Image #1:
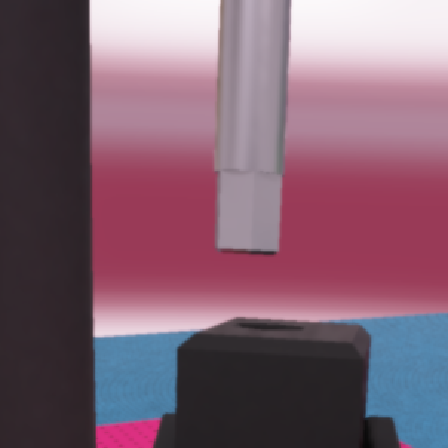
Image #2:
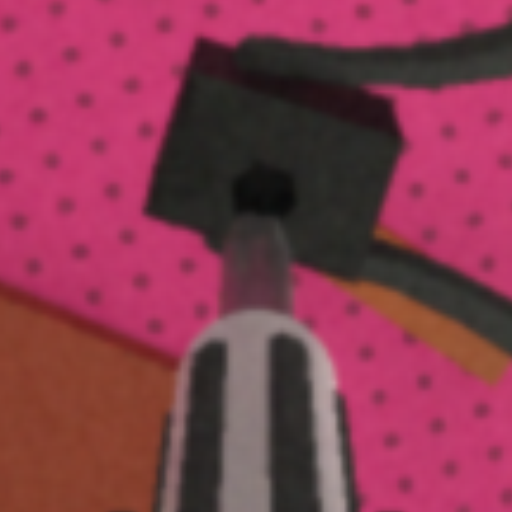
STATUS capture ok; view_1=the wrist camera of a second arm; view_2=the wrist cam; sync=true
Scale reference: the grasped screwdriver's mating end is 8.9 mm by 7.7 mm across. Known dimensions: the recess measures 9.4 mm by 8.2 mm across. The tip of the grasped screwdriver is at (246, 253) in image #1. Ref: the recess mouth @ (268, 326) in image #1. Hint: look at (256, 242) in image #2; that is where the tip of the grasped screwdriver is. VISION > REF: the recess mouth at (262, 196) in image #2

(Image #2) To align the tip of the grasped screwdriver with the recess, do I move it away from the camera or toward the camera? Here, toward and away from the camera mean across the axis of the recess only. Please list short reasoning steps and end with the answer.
Image #2: tip at (256, 242), recess at (262, 196)
Image #1: tip at (246, 253), recess at (268, 326)
Let g be the gap along the axis, d the offset away from image #2's camera, and s the offset to the right in image #2
s ≈ -1.0 mm
In image #2 it looks 5.8 mm out along the axis: 0.3 g + 0.95 d + 0.01 s = 5.8
In image #1 it looks 9.2 mm out along the axis: 1.0 g - 0.02 d - 0.08 s = 9.2
Solving: g = 9.2 mm, d = 3.2 mm
Final answer: toward

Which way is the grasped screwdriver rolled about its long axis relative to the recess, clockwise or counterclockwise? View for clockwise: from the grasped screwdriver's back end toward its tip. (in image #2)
counterclockwise

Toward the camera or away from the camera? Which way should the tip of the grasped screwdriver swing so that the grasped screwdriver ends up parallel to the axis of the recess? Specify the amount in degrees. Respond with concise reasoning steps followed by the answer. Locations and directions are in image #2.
Tip at (256, 242)
50 mm back along its center line: (256, 409)
If it were straight, that would be at (256, 409)
The difference has a component of 0.0 px toward the camera
At about 9.81 px/mm, that's 0.0 / 9.81 = 0.0 mm
Its back end leans asin(0.0 / 50) = 0° that way
Final answer: 0 deg
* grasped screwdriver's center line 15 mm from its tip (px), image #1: (250, 132)
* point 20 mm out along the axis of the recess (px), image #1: (275, 168)
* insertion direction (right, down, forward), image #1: [-0.05, 0.98, 0.19]
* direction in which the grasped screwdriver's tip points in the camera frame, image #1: [-0.05, 0.98, 0.19]
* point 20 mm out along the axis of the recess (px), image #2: (263, 246)
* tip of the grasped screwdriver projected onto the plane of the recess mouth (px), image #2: (256, 220)
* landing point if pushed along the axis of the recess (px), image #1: (243, 325)
